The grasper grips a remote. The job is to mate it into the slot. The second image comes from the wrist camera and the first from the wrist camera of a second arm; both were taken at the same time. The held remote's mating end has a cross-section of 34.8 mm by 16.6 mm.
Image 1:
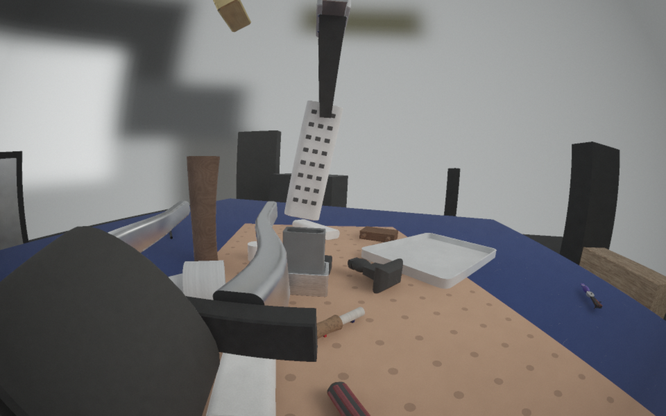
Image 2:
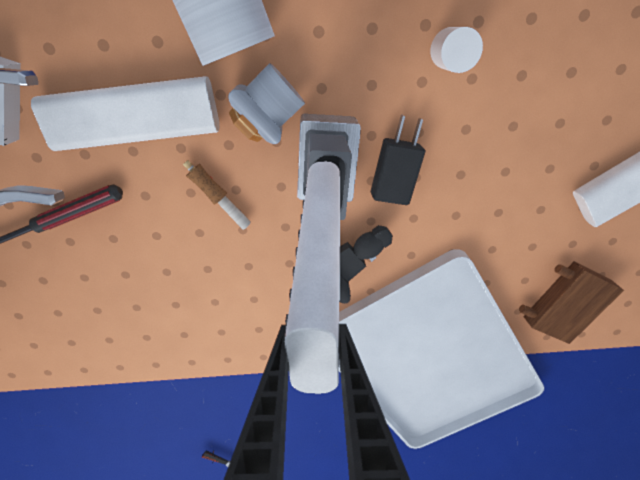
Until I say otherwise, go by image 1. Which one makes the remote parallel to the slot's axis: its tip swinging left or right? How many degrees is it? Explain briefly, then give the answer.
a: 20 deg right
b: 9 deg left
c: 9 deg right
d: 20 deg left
Tip at [301, 215]
50 mm back along its center line: [311, 166]
If it were straight, that would be at [303, 165]
The difference has a component of 8.2 px right
At about 1.03 px/mm, that's 8.2 / 1.03 = 8.0 mm
Its back end leans asin(8.0 / 50) = 9° that way, so its tip points left
Answer: c
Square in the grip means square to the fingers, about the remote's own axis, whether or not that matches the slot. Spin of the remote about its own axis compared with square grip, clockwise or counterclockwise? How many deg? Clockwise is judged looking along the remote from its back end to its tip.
counterclockwise, 2 deg
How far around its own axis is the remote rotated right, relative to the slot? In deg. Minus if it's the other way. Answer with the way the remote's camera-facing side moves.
+6
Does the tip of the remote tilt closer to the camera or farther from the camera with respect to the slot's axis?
farther
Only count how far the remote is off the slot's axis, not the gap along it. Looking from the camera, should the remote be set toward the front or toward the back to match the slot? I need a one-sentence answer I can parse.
It should be set toward the back.
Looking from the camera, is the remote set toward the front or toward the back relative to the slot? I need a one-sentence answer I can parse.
It is set toward the front.
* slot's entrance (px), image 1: [304, 230]
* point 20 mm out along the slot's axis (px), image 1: [305, 210]
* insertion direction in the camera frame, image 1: [-0.05, 0.99, 0.15]
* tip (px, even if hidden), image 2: [324, 190]
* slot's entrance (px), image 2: [328, 186]
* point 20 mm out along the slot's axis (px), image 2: [330, 199]
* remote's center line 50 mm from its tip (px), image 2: [320, 247]
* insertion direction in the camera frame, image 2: [-0.04, -0.47, 0.88]
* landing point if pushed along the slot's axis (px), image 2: [323, 180]
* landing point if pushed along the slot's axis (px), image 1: [301, 230]
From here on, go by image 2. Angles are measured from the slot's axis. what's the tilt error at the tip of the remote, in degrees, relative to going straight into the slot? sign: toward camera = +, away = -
+9°
